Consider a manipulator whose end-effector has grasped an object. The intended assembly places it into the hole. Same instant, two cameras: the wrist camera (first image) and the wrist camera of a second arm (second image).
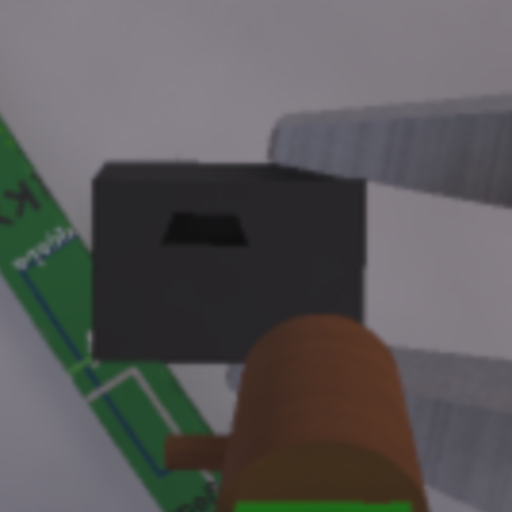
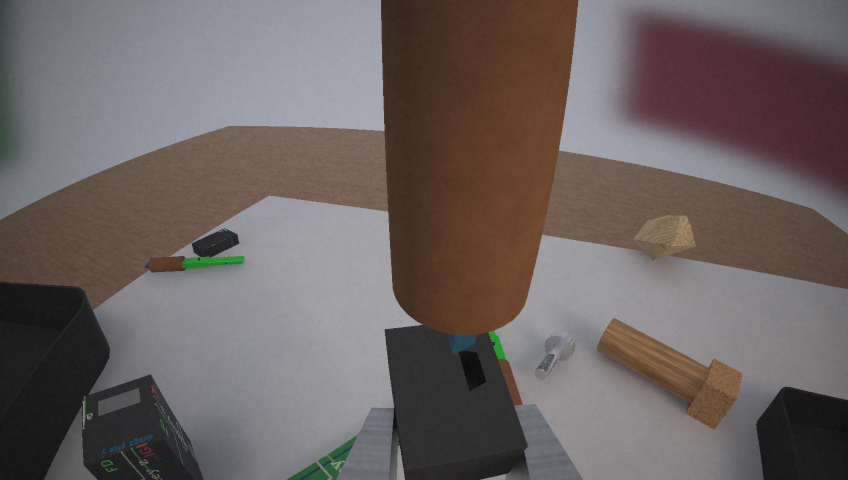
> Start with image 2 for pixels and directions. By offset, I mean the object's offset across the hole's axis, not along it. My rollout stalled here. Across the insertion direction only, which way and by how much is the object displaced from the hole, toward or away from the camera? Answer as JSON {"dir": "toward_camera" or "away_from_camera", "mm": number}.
{"dir": "toward_camera", "mm": 13.0}
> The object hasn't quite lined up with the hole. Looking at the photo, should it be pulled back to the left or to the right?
It should be pulled back to the right.
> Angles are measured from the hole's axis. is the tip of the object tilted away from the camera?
no
